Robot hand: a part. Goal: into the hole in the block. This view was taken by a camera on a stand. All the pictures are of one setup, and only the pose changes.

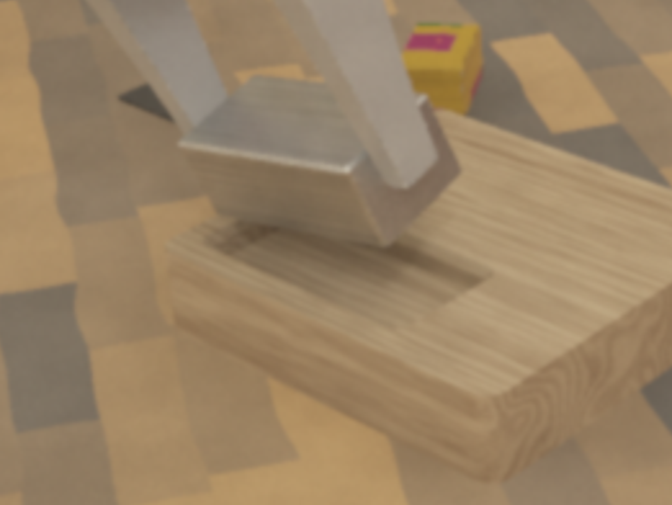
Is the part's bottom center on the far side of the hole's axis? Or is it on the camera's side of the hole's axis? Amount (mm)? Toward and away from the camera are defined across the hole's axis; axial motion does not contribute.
Far side, 7.0 mm
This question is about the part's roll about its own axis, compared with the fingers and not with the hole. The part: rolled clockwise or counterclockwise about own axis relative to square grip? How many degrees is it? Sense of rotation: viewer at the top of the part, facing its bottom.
0.0 degrees
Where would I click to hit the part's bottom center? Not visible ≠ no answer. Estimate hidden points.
[337, 195]
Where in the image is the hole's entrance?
[345, 255]
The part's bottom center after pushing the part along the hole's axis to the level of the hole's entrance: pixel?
[340, 240]

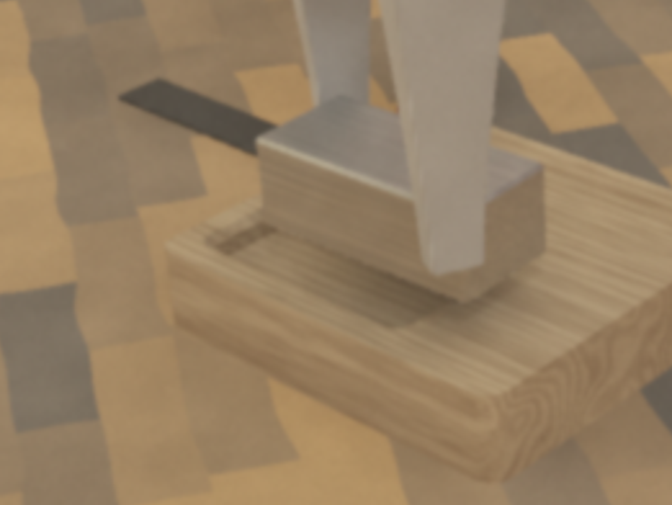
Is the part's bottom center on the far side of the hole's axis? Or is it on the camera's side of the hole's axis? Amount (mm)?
Camera's side, 11.5 mm
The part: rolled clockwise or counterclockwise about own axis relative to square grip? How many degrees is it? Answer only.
Counterclockwise, 28.7 degrees
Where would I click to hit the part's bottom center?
[402, 238]
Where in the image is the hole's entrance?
[345, 255]
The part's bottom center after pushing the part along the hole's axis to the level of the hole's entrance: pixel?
[405, 277]

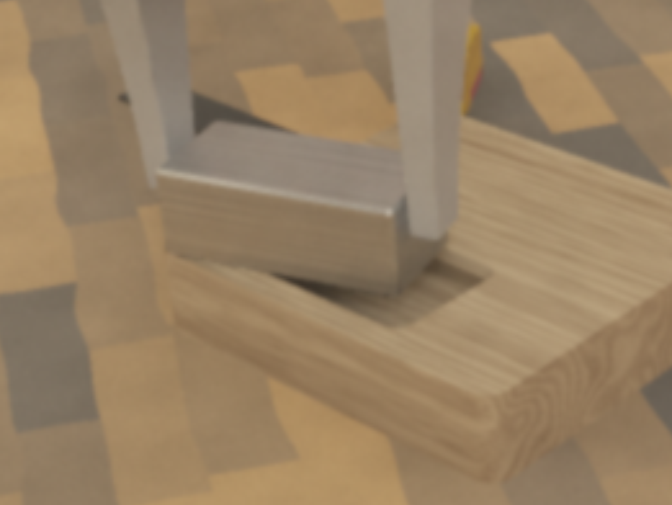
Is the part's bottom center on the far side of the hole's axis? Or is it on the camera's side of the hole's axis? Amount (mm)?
Far side, 4.7 mm
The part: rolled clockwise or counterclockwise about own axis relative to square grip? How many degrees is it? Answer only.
0.0 degrees
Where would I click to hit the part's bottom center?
[307, 248]
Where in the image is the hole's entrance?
[345, 255]
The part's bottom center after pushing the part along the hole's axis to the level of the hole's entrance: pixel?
[307, 248]

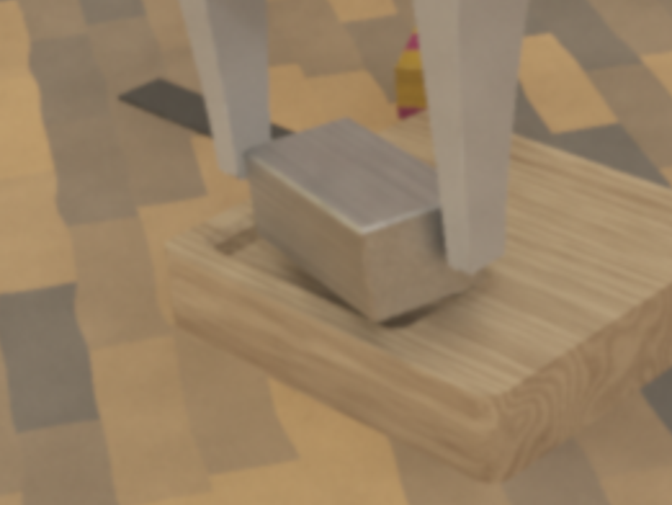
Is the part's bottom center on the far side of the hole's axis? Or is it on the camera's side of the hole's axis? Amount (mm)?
Camera's side, 8.6 mm
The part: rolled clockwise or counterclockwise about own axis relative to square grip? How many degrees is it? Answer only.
Clockwise, 17.5 degrees
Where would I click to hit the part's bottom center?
[367, 259]
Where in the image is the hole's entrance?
[345, 255]
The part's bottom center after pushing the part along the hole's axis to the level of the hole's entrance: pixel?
[368, 273]

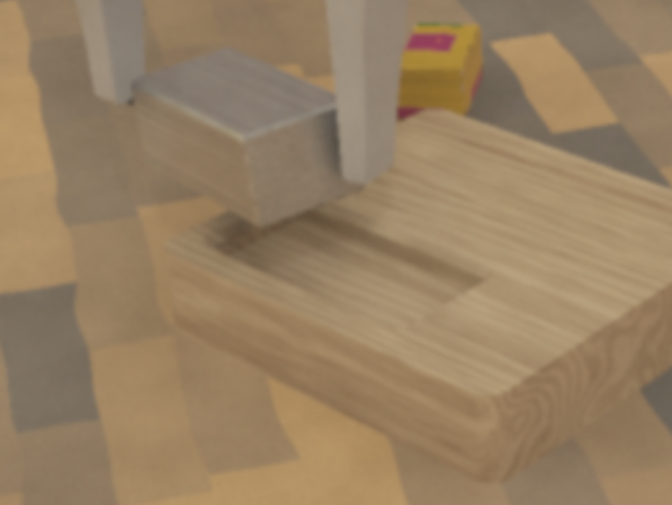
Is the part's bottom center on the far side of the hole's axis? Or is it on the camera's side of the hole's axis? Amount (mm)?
Far side, 18.4 mm
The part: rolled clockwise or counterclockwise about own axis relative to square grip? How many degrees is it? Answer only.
Clockwise, 24.3 degrees
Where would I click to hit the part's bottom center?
[252, 176]
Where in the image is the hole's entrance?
[345, 255]
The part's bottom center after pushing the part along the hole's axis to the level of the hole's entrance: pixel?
[257, 224]

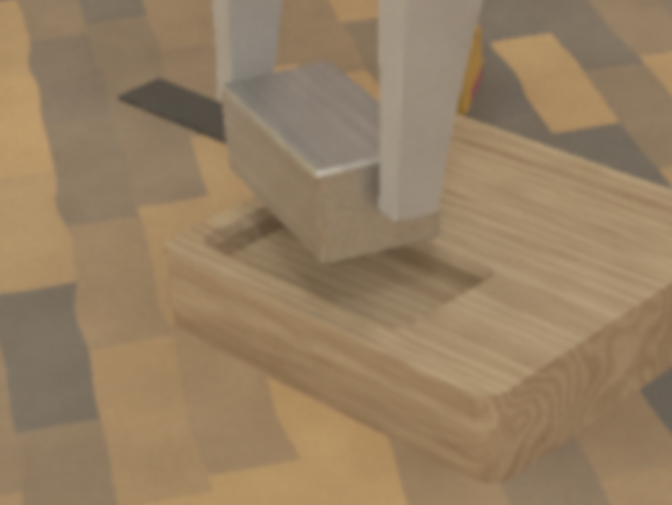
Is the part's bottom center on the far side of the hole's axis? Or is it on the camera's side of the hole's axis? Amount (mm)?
Far side, 2.4 mm
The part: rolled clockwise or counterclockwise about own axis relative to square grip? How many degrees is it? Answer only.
Clockwise, 9.4 degrees
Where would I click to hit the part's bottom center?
[330, 202]
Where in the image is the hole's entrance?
[345, 255]
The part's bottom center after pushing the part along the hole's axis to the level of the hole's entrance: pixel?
[335, 251]

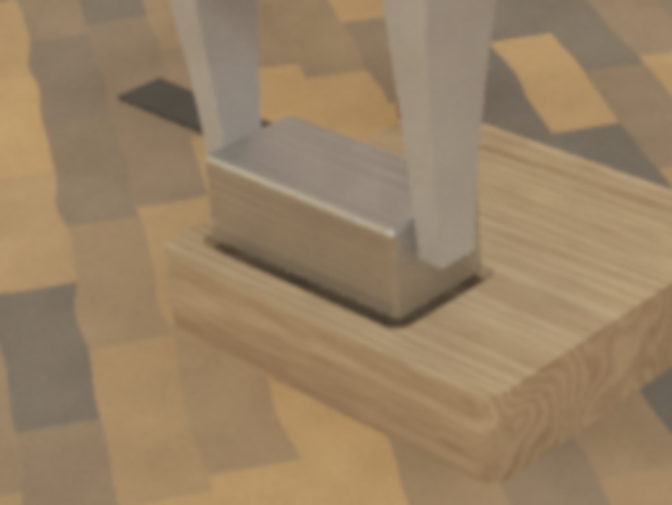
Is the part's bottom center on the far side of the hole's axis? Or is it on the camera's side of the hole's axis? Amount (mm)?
0.0 mm
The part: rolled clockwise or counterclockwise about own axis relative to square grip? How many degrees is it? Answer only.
0.0 degrees
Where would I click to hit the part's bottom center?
[345, 255]
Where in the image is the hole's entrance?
[345, 255]
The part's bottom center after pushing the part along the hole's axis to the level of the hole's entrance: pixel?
[345, 255]
